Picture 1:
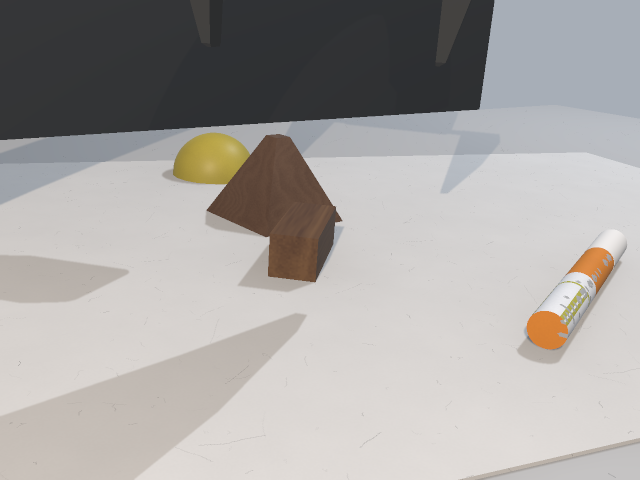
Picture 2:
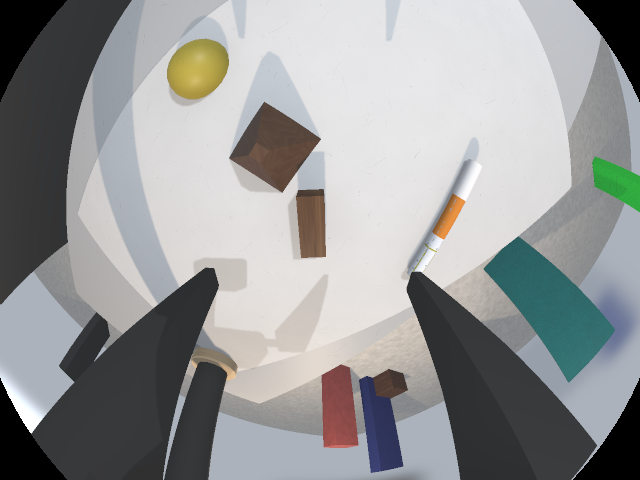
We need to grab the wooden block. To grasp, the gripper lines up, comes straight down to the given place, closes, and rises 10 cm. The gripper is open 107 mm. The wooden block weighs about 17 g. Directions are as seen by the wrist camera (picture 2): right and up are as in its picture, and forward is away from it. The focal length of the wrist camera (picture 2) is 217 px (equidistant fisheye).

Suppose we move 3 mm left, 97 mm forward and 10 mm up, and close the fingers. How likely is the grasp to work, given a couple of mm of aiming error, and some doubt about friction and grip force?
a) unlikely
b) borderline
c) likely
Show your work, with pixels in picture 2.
Open fingertips: (258, 250) and (367, 252)
Their height above the table: 10 mm
Way in: clear.
The fingers overlap it by 11 mm from their tips.
Width at the pads: 22 mm
Once gripped, the pads press on it head-on.
Weight: about 17 g
Center of mass: (312, 223), 27 mm horizontally from the middle of where it's gripped
The pads can hold that.
Answer: c
